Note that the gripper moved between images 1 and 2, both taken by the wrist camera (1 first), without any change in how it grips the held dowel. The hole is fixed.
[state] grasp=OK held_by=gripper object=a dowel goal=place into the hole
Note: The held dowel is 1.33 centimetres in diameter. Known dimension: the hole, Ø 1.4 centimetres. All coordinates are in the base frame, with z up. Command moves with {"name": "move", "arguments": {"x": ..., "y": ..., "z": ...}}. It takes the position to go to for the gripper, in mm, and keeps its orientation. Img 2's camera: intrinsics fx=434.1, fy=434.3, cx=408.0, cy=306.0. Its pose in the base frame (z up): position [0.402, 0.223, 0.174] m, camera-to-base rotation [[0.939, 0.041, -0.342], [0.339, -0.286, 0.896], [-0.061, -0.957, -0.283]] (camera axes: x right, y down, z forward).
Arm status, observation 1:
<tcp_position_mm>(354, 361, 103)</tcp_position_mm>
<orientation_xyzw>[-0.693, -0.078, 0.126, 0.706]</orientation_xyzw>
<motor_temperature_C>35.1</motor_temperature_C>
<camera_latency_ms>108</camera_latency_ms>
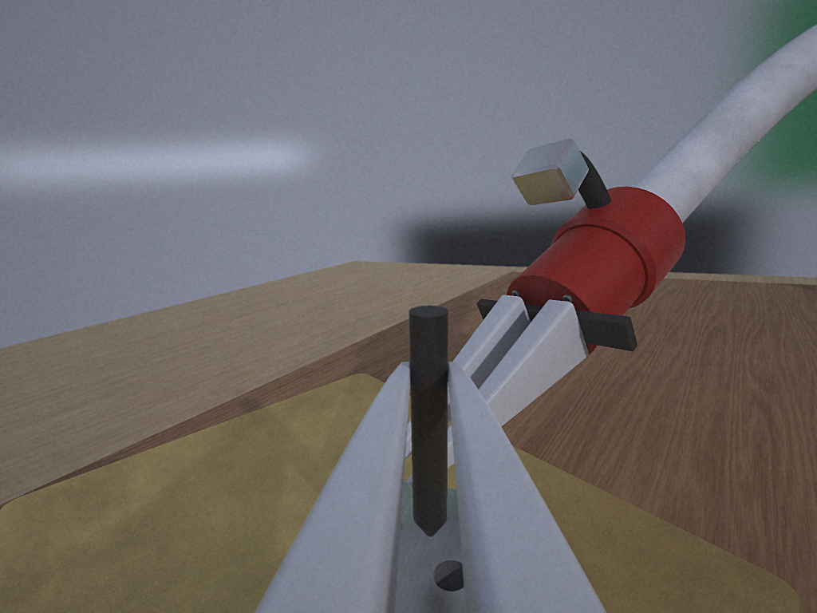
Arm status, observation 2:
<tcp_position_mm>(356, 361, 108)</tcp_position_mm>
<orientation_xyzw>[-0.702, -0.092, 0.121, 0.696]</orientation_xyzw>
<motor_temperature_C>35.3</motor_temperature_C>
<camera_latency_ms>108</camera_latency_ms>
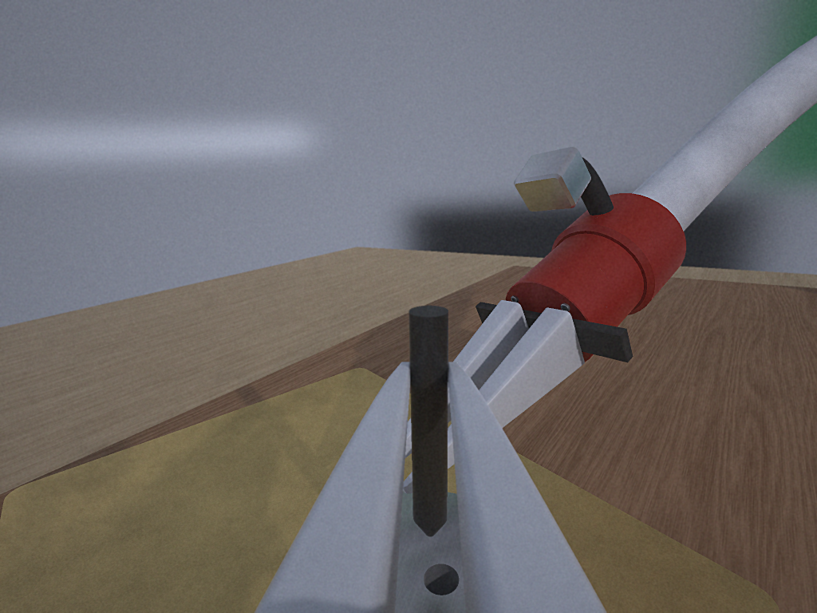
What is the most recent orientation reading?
[-0.702, -0.092, 0.121, 0.696]

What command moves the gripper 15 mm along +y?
{"name": "move", "arguments": {"x": 356, "y": 376, "z": 108}}

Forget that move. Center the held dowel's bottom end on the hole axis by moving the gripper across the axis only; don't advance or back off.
{"name": "move", "arguments": {"x": 361, "y": 358, "z": 108}}

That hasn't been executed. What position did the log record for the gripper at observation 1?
(354, 361, 103)

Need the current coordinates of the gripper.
(356, 361, 108)
